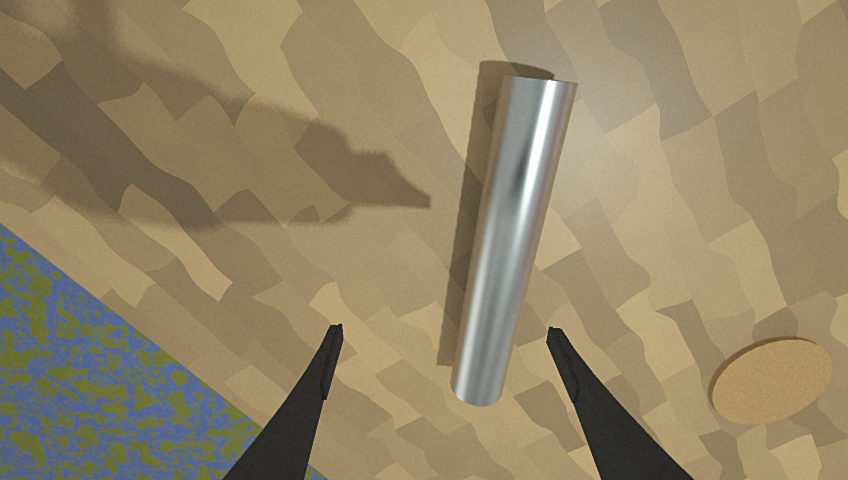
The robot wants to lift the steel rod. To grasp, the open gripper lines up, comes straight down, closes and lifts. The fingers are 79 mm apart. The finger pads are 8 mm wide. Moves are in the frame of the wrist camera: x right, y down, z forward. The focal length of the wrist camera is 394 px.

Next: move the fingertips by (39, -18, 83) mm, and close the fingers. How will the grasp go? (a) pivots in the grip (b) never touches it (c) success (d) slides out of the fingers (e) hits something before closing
d

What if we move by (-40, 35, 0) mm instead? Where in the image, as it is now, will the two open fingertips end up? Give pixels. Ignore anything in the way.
(239, 422) and (443, 424)

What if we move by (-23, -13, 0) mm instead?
(284, 299) and (488, 302)

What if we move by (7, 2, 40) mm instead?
(373, 316) and (534, 318)

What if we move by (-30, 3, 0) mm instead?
(265, 339) and (470, 342)

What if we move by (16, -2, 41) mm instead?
(392, 308) and (553, 310)

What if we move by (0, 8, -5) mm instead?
(340, 354) and (551, 357)

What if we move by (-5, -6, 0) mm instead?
(331, 315) and (535, 318)

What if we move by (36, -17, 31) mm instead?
(434, 278) and (603, 281)
